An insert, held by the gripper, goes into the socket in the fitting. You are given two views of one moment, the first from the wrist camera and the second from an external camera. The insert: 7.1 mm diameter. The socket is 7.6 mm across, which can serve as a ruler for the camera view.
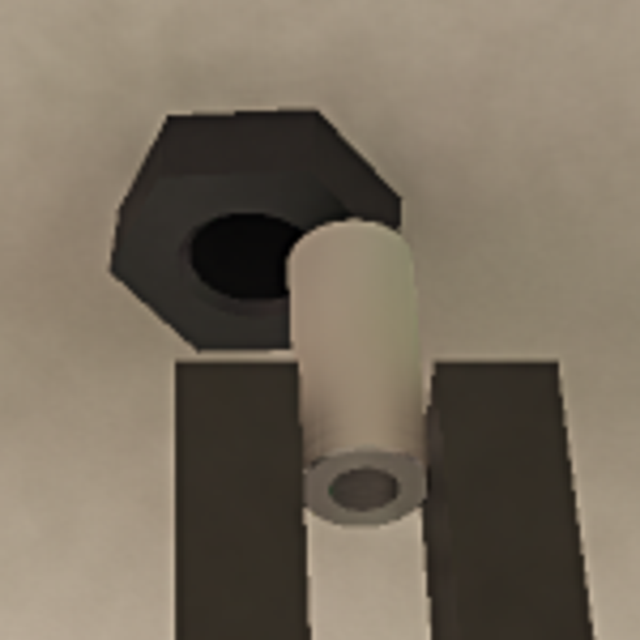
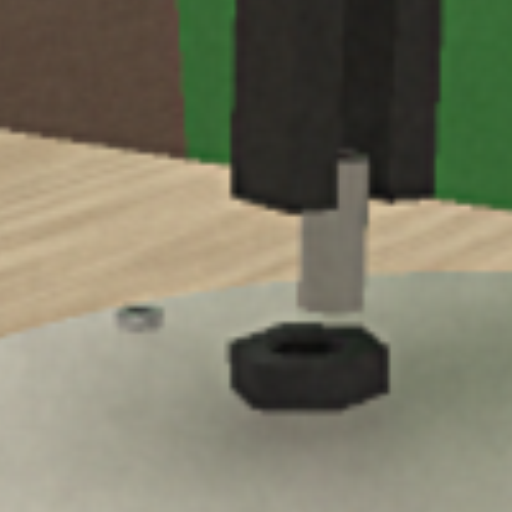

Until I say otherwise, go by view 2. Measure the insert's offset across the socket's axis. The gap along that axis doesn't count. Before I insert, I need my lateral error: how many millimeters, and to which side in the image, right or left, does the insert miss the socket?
2.6 mm, right
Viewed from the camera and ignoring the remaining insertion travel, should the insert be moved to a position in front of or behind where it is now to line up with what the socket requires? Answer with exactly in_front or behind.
in_front
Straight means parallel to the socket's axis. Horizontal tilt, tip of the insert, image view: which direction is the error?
Left
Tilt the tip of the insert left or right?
Right
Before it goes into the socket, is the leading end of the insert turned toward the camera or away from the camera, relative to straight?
toward
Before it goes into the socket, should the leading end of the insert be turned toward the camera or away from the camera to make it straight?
away
